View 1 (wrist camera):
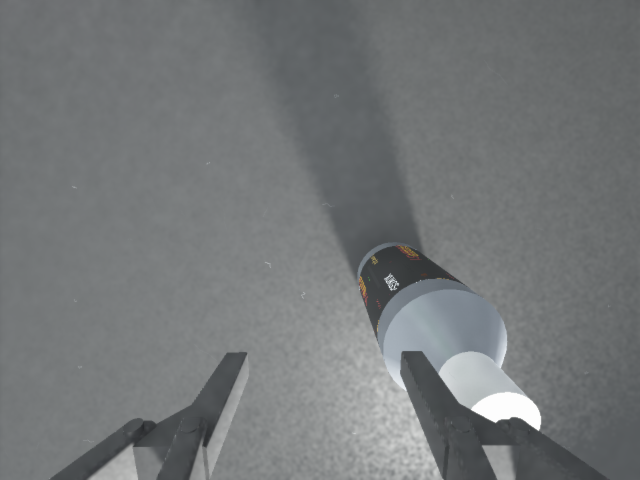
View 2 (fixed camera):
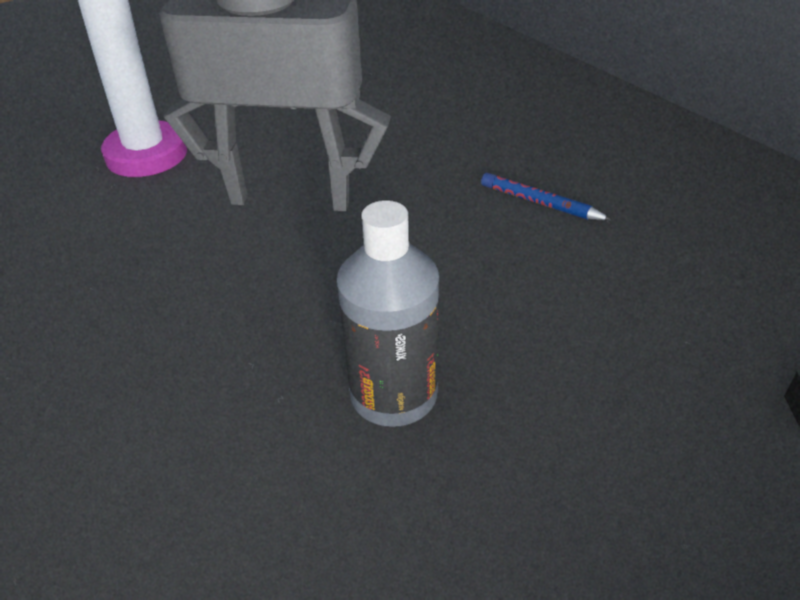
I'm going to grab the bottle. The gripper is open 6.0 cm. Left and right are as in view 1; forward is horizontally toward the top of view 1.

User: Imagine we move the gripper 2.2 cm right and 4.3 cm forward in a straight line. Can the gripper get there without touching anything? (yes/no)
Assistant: yes
